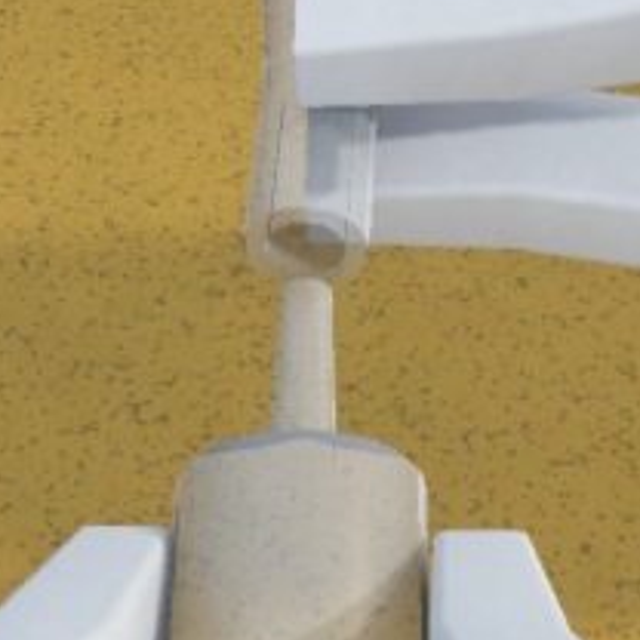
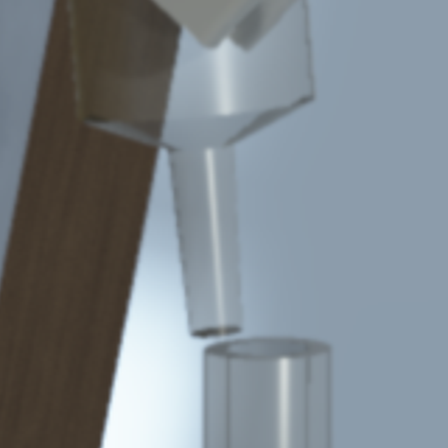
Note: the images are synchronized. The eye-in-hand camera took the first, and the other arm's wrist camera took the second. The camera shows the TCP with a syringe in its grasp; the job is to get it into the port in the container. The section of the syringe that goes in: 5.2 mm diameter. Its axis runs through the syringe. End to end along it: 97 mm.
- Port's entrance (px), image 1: (305, 248)
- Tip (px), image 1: (305, 292)
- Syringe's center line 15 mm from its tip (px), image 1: (301, 460)
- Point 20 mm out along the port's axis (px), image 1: (285, 465)
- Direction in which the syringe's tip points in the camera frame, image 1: [-0.04, -0.73, 0.68]
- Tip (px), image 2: (216, 332)
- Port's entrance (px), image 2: (267, 348)
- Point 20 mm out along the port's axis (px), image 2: (269, 92)
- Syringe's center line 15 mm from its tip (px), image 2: (201, 141)
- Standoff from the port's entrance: 1 mm
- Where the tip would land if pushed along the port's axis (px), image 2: (216, 347)
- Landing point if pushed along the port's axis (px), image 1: (306, 280)
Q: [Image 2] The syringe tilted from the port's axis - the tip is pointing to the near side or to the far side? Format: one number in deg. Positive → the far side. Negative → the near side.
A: 2
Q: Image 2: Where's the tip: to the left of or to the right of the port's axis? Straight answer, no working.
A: Left
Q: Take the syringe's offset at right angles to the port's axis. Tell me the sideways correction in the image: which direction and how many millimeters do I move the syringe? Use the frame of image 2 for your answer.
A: Right, 4 mm
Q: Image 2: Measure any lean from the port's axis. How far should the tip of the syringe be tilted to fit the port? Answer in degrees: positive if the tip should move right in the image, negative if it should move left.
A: -5°
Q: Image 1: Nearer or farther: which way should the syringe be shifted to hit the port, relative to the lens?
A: Nearer
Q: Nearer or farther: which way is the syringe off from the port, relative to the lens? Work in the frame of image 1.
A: Farther
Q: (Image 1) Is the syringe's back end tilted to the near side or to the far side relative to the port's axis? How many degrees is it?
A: 4 degrees to the far side
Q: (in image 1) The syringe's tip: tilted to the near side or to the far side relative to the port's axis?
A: Near side
